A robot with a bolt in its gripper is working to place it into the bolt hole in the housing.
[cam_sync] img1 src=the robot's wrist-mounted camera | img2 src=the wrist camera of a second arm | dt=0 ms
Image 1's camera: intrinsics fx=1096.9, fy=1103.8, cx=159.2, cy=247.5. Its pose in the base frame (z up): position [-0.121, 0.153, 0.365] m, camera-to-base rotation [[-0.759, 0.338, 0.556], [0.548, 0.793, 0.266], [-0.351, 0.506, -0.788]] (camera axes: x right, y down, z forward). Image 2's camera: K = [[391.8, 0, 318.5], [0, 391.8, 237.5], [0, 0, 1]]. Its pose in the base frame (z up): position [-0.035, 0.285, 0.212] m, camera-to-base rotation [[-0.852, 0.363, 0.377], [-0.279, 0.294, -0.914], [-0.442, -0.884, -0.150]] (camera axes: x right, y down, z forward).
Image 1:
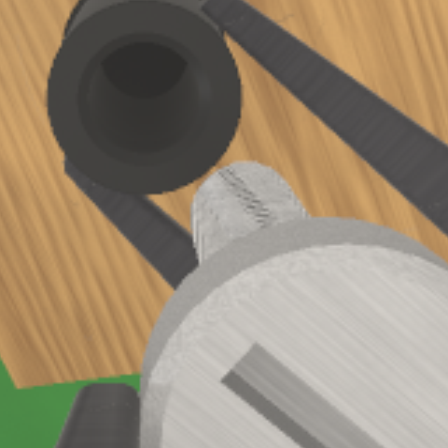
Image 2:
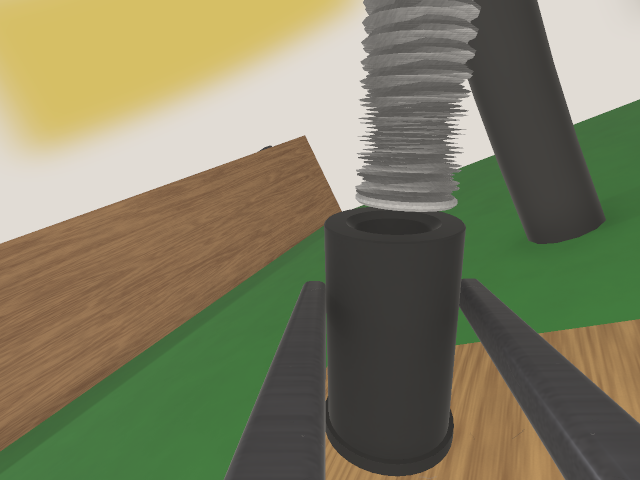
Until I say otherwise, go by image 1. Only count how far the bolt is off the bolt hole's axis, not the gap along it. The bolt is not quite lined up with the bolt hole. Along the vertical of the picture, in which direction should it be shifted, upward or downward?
Upward
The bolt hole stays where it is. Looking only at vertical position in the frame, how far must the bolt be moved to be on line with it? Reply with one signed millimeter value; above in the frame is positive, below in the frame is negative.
+18.9 mm
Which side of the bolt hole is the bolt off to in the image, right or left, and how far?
Right, 17.9 mm
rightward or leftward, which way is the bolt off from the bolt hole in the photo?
rightward
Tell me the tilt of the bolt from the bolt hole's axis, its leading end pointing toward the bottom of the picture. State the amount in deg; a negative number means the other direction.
4
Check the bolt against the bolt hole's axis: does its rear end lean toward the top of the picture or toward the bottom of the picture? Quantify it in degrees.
4° up
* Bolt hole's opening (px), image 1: [144, 100]
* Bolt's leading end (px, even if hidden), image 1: [243, 214]
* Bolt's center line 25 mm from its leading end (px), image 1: [258, 249]
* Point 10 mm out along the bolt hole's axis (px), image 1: [144, 110]
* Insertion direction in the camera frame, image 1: [-0.01, -0.31, 0.95]
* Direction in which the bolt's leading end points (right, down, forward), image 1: [-0.02, -0.25, 0.97]
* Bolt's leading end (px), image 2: [404, 202]
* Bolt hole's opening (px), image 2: [392, 221]
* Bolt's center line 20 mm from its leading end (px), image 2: [413, 93]
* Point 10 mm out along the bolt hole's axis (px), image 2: [393, 183]
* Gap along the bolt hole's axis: 10.7 mm
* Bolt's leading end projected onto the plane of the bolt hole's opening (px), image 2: [402, 254]
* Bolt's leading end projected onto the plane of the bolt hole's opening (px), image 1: [238, 198]
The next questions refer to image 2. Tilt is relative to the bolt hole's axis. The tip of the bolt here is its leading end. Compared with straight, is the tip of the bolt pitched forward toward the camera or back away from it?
The tip is pitched forward toward the camera.
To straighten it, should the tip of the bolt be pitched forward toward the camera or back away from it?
The tip should be pitched back away from the camera.
